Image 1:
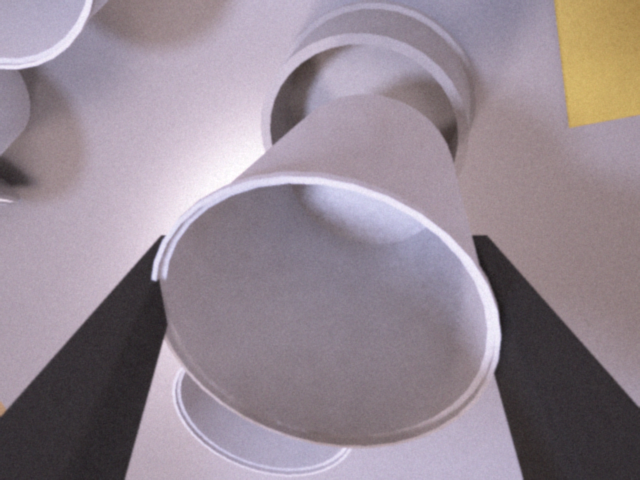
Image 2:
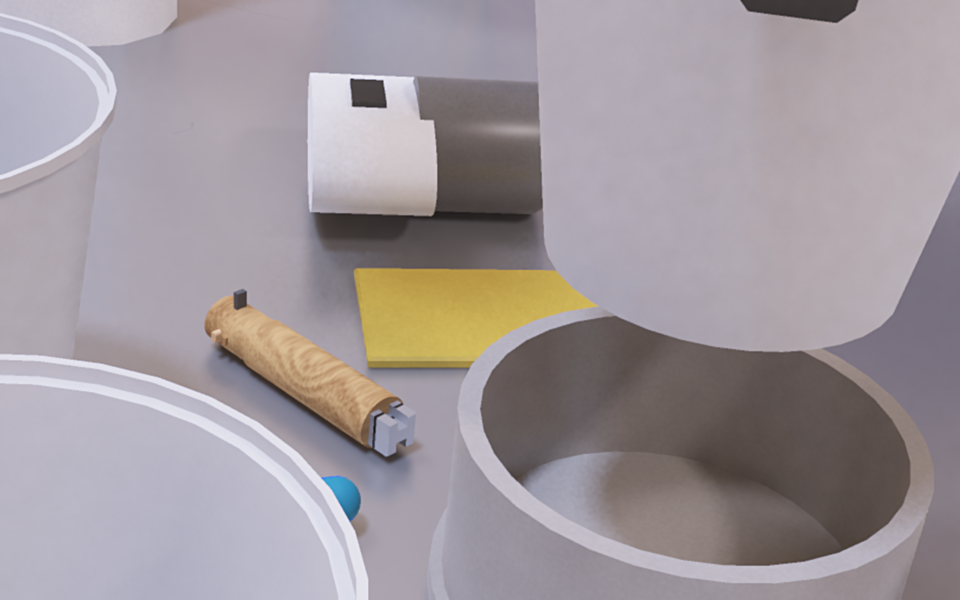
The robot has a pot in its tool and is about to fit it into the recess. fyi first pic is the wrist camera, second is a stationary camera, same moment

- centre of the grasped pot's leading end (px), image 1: [367, 175]
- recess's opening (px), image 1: [361, 138]
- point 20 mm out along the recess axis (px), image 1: [351, 165]
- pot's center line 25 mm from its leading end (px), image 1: [354, 217]
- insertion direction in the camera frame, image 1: [0.20, -0.55, 0.81]
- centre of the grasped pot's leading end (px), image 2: [720, 256]
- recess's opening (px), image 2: [693, 425]
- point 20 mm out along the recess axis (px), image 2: [716, 312]
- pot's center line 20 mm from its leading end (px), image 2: [745, 131]
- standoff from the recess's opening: 26.0 mm
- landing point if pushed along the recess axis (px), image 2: [691, 403]
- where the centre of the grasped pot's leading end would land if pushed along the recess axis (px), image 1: [379, 139]

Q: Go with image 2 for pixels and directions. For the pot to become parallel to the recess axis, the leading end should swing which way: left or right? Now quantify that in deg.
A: 0°

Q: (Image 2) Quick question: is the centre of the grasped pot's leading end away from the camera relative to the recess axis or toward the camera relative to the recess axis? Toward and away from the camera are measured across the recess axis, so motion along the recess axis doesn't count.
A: away

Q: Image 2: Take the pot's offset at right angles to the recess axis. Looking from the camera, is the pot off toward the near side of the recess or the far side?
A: Far side

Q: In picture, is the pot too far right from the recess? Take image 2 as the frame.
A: No

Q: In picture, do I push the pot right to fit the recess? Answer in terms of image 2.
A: Yes

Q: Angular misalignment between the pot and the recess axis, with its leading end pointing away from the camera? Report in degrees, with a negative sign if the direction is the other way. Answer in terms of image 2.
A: 0

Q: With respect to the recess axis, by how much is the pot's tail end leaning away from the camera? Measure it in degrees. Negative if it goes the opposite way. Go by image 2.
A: 0

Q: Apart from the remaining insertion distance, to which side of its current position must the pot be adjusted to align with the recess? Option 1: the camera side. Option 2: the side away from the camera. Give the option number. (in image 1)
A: 2

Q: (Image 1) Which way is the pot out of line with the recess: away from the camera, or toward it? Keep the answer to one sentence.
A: It is out of line toward the camera.
